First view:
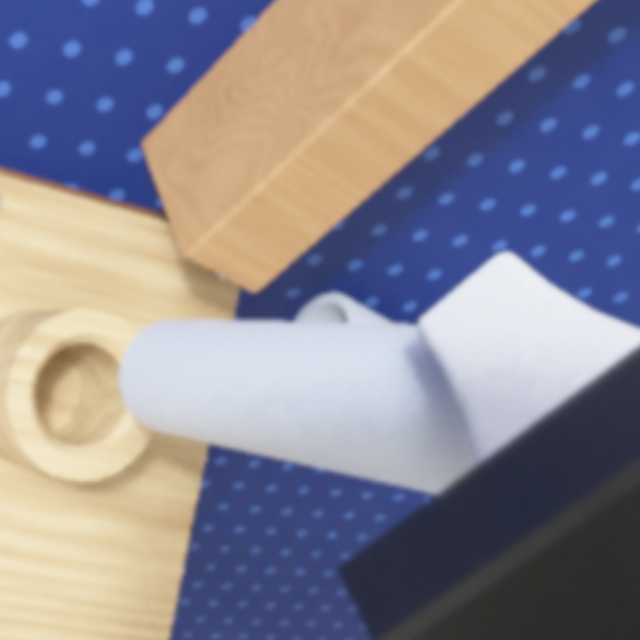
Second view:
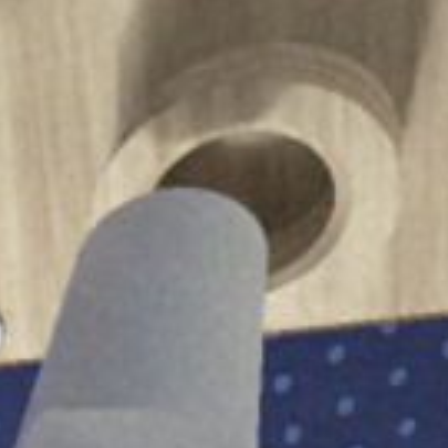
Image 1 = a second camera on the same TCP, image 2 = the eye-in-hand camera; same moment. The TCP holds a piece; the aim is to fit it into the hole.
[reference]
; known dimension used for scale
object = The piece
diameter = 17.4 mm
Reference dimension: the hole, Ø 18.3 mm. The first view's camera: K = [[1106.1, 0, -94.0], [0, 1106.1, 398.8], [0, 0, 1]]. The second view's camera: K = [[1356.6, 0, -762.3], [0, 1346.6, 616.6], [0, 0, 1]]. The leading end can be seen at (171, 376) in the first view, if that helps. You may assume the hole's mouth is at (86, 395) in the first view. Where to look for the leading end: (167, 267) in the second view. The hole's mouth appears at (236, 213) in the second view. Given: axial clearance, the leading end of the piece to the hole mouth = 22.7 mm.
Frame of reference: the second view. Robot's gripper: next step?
Swing the piece's back end 2° left and 3° towards the camera, pivoting on its leading end. Move the piece 5.0 mm right. Then guide it straight in.
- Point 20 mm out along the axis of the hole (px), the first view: (147, 403)
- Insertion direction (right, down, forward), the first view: [-0.32, -0.07, 0.94]
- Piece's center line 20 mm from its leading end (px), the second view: (153, 339)
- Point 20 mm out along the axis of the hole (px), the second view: (223, 264)
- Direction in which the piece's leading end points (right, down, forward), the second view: [0.52, -0.53, 0.66]
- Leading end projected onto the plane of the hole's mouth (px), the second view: (186, 208)
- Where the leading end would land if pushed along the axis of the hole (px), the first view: (99, 369)

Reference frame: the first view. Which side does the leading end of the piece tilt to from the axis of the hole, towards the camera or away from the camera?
Away
